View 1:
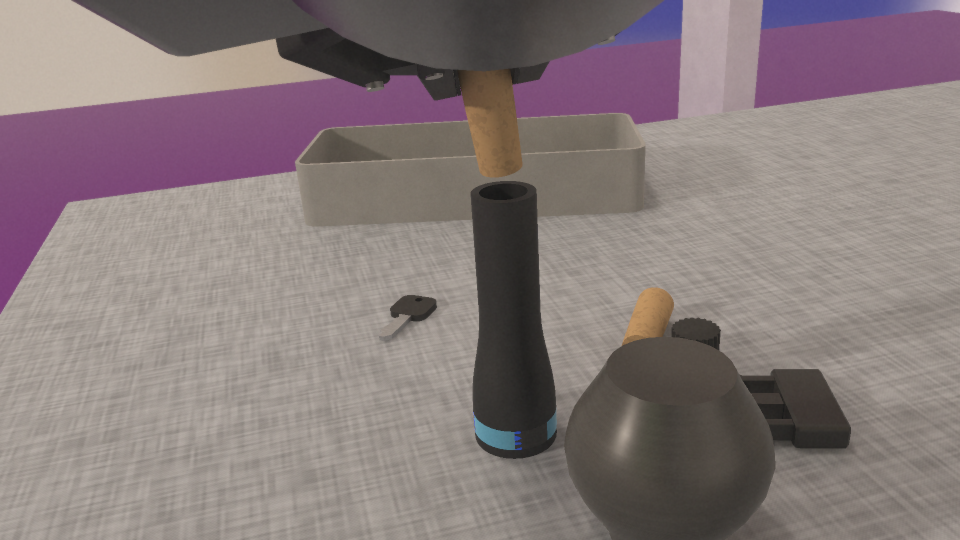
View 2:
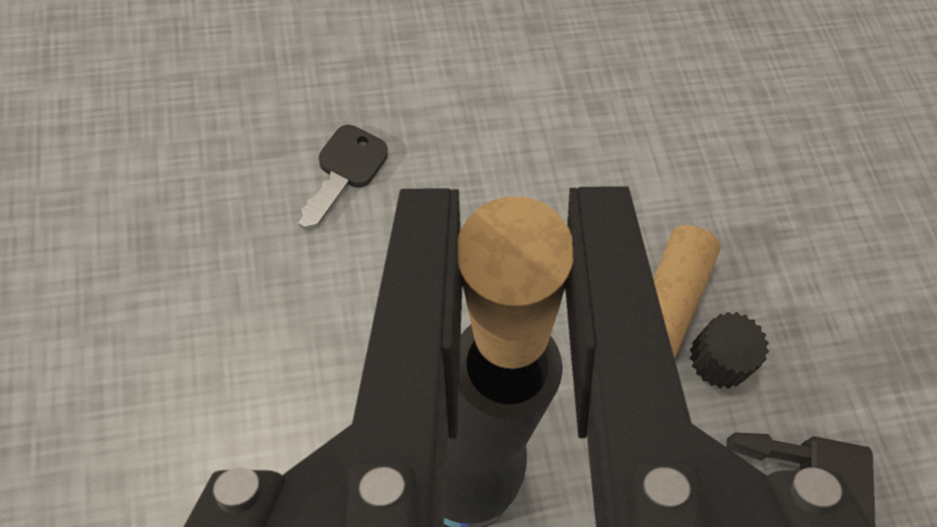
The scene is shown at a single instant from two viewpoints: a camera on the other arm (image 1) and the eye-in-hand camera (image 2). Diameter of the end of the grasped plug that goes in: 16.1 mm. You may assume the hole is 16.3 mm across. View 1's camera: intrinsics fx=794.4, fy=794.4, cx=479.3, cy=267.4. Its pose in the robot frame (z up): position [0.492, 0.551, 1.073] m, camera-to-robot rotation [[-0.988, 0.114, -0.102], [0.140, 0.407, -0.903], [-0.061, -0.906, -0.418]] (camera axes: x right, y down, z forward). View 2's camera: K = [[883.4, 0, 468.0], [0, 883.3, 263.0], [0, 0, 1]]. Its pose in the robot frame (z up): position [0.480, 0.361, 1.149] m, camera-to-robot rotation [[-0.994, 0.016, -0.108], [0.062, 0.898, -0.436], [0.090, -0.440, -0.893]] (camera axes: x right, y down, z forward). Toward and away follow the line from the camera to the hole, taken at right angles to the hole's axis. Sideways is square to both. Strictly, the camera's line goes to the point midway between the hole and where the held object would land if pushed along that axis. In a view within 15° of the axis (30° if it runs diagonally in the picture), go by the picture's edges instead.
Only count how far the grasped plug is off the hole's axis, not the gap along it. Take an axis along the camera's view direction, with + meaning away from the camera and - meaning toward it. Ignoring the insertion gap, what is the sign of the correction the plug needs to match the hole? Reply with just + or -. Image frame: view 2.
-
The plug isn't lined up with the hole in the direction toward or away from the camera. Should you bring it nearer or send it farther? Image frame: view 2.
Nearer
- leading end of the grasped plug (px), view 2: (511, 331)
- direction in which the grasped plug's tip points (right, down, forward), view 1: [0.18, 0.84, 0.52]
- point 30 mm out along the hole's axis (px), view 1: (498, 102)
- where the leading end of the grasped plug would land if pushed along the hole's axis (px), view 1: (502, 187)
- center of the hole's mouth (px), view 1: (503, 191)
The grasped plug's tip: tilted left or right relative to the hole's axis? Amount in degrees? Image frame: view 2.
right, 5°
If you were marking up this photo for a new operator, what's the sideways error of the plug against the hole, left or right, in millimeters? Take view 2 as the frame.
Left, 1.5 mm
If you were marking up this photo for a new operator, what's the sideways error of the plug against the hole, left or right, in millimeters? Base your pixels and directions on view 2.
Left, 1.5 mm
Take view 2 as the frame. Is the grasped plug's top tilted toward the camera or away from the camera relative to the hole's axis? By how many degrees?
toward, 8°
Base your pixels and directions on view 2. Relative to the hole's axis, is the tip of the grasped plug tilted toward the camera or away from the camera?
away
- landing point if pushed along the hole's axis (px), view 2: (507, 344)
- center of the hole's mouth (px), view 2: (507, 364)
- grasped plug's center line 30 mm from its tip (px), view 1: (485, 81)
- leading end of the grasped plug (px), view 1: (501, 167)
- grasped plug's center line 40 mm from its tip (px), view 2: (514, 259)
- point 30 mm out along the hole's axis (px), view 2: (530, 303)
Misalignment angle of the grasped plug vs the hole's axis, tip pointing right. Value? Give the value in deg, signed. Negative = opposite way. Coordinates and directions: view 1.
7
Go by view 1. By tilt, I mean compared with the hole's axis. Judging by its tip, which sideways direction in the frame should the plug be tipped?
Left
